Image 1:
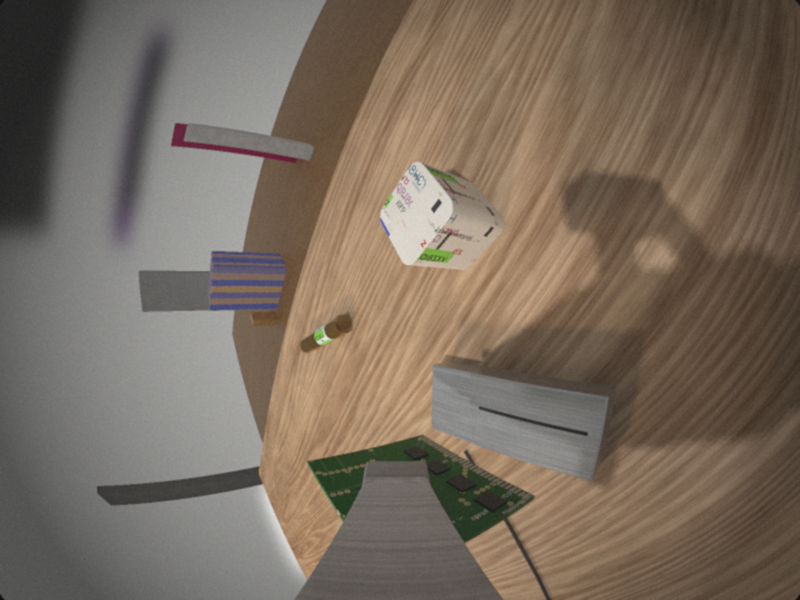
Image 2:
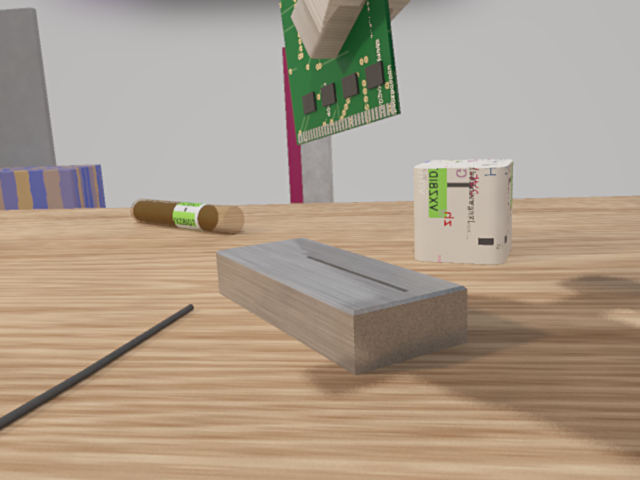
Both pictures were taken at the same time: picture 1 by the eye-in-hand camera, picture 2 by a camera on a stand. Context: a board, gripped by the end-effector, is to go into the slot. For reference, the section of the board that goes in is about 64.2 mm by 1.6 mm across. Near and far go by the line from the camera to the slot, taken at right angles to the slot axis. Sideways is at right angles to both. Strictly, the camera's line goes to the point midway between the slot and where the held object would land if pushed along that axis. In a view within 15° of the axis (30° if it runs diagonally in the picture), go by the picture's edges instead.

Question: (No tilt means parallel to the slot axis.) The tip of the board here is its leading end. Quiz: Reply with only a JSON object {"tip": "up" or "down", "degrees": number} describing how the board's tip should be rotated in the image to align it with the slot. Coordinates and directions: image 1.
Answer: {"tip": "up", "degrees": 6.5}

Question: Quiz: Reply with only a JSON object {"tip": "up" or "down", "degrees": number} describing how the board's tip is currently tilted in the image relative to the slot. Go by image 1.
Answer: {"tip": "down", "degrees": 6.5}

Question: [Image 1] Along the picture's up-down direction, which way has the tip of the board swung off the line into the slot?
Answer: Downward

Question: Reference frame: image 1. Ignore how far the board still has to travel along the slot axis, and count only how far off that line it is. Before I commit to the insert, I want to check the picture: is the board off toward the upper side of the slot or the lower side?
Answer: It's off toward the lower side in the picture.

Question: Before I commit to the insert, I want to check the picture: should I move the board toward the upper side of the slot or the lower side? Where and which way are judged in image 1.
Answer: Move it toward the upper side in the picture.

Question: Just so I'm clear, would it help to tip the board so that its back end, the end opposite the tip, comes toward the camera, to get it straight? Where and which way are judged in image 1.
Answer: Yes

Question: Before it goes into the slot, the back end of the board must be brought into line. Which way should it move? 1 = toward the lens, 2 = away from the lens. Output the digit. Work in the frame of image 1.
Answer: 1
